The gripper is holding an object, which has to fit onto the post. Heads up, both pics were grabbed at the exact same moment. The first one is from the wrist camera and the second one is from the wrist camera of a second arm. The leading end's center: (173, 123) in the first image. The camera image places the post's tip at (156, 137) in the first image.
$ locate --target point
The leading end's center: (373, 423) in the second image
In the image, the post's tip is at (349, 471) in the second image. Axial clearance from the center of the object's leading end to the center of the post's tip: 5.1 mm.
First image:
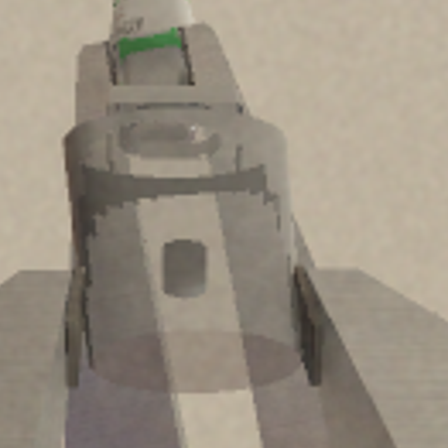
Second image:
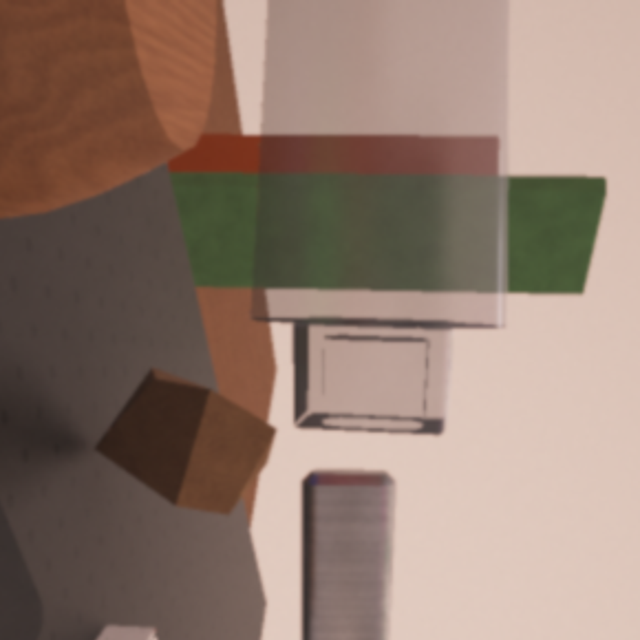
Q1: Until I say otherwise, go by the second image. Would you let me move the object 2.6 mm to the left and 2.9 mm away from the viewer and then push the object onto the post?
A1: Not yet. That move goes the wrong way. Turn the object 11° anticlockwise, as seen from its tail end. Move the object 2.6 mm to the left and 2.9 mm toward the viewer. Then push it straight on.
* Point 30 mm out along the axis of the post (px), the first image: (159, 195)
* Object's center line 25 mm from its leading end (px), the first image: (177, 170)
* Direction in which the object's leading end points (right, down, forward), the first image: [-0.03, -0.29, 0.96]
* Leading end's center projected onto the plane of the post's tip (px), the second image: (371, 466)
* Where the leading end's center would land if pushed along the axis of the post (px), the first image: (172, 114)
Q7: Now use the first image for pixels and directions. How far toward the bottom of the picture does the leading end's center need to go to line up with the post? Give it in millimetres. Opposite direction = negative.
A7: 3.2
